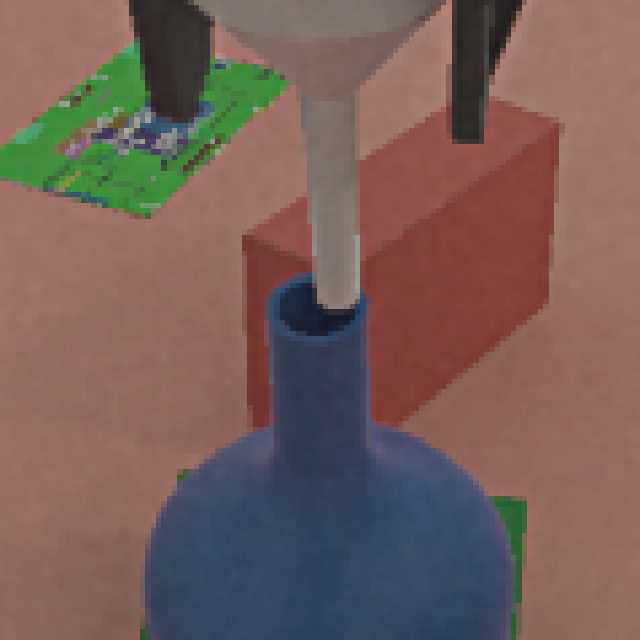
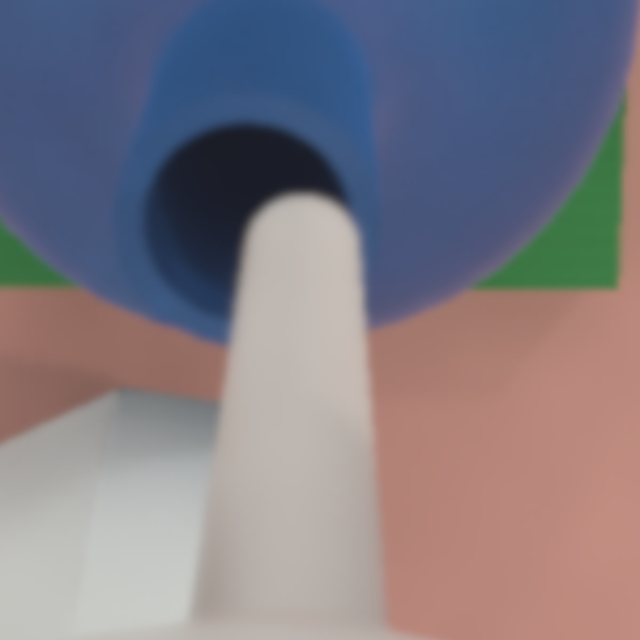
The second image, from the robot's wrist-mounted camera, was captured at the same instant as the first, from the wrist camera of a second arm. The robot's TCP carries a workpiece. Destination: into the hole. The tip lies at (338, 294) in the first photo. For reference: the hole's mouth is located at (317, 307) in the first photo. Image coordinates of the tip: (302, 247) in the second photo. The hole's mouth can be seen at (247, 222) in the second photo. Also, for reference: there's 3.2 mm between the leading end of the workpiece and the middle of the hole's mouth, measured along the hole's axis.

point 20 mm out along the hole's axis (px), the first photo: (313, 200)
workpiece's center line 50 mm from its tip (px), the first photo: (325, 16)
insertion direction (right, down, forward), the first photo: [-0.01, 0.74, 0.67]
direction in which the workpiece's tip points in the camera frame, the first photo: [0.00, 0.69, 0.73]
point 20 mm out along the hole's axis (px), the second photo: (230, 364)
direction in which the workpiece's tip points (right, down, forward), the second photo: [0.02, -0.32, 0.95]
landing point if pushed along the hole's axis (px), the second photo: (303, 228)
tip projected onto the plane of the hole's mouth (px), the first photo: (338, 310)
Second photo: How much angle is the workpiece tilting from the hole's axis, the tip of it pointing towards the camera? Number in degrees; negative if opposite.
4
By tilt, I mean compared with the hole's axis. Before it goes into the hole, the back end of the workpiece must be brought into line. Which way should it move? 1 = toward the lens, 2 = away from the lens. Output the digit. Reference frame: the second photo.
1
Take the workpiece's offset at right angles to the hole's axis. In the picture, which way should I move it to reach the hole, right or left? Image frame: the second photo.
left
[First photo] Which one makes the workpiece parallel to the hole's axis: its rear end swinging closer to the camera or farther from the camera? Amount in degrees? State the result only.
farther, 4°
